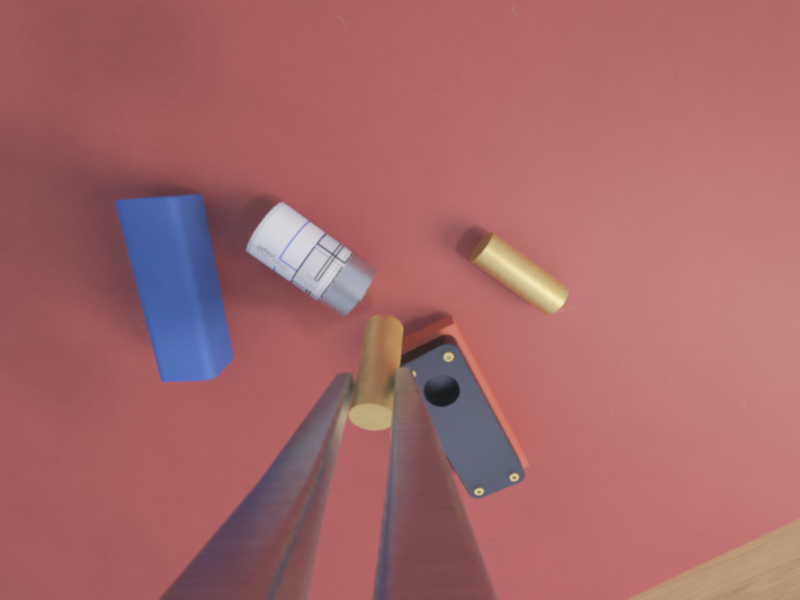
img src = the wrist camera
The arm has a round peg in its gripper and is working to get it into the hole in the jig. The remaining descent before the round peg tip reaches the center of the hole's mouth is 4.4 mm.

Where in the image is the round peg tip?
x=384, y=328
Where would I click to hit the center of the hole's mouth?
x=441, y=390
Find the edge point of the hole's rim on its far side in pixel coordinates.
x=441, y=406
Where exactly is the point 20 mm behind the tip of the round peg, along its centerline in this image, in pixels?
x=379, y=365
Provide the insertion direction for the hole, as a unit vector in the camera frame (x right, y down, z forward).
[0.02, -0.30, 0.95]
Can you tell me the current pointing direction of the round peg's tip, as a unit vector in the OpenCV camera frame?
[0.07, -0.65, 0.76]
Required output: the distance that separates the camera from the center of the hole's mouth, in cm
19.0 cm
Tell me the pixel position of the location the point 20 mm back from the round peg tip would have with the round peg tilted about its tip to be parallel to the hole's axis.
x=381, y=348
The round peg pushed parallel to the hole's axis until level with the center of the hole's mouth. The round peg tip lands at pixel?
x=384, y=324
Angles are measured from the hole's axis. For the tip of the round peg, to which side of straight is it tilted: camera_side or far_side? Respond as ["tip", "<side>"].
["tip", "camera_side"]
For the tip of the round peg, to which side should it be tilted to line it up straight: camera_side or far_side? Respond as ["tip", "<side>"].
["tip", "far_side"]
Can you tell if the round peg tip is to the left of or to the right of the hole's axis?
Left
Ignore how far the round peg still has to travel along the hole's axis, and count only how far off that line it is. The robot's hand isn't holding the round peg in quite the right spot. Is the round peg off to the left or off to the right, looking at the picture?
It's off to the left.
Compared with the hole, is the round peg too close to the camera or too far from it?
Too close
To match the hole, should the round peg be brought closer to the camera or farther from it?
Farther
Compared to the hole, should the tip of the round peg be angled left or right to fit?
Left.
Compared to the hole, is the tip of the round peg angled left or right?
Right.
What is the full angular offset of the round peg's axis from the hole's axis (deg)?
23°
